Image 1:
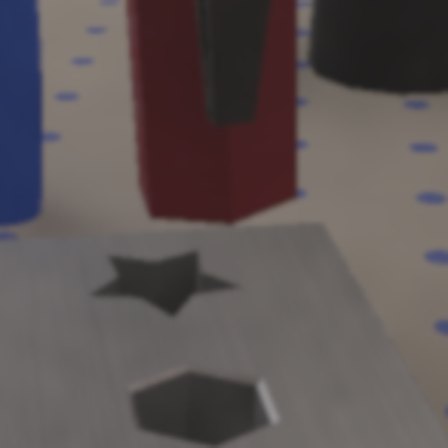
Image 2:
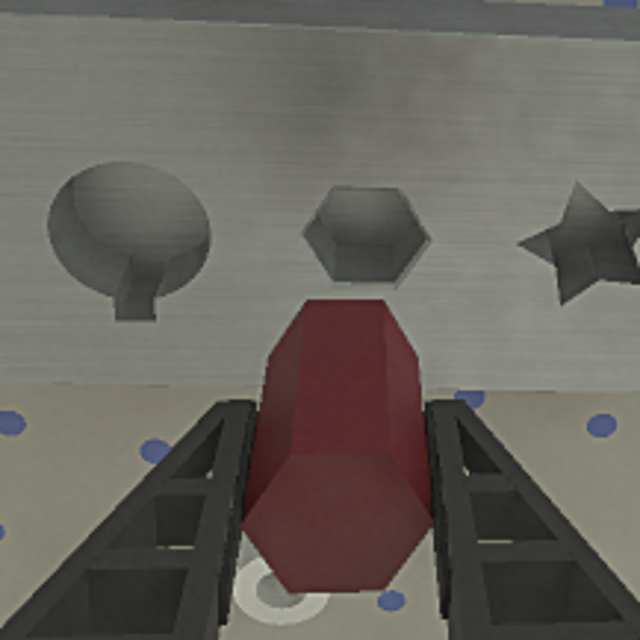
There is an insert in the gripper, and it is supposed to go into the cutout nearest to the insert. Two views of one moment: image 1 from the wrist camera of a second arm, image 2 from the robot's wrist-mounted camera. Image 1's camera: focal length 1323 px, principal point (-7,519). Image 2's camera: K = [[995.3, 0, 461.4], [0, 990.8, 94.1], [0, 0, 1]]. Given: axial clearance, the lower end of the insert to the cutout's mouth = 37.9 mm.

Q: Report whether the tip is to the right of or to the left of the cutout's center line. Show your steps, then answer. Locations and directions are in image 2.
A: Tip at (343,356), cutout at (365,239)
Gap along the axis ≈ 37.9 mm
Pushed straight in, it lands at (352,239)
Its miss has a component of 12.7 px left
Scale that way ≈ 5.04 px/mm
Offset = 12.7 / 5.04 = 2.5 mm
So: left

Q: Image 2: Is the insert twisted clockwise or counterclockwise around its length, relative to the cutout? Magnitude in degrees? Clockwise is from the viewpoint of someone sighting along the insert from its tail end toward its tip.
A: 0 degrees

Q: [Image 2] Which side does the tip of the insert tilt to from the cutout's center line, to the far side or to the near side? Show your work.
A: Tip at (343,356)
30 mm back along its center line: (339,477)
If it were straight, that would be at (333,492)
The difference has a component of 15.0 px to the near side
At about 5.74 px/mm, that's 15.0 / 5.74 = 2.6 mm
Its tail end leans asin(2.6 / 30) = 5° that way, so its tip points to the far side
So: far side

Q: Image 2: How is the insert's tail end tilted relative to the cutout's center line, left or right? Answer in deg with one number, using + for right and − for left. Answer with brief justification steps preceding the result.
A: Tip at (343,356)
30 mm back along its center line: (339,477)
If it were straight, that would be at (333,492)
The difference has a component of 5.5 px right
At about 7.42 px/mm, that's 5.5 / 7.42 = 0.7 mm
Its tail end leans asin(0.7 / 30) = 1° that way, so its tip points left
So: 1
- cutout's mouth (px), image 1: (200,403)
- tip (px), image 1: (216,192)
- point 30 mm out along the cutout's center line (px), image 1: (210,235)
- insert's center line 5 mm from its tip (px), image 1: (215,160)
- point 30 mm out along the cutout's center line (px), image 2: (360,328)
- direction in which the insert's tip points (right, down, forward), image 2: [-0.10, -0.29, 0.95]
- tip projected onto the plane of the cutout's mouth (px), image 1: (203,411)

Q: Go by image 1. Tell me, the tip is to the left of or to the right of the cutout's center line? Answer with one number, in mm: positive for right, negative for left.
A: 0.5

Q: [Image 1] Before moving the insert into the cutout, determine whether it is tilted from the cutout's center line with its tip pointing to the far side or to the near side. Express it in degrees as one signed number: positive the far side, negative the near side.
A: -1
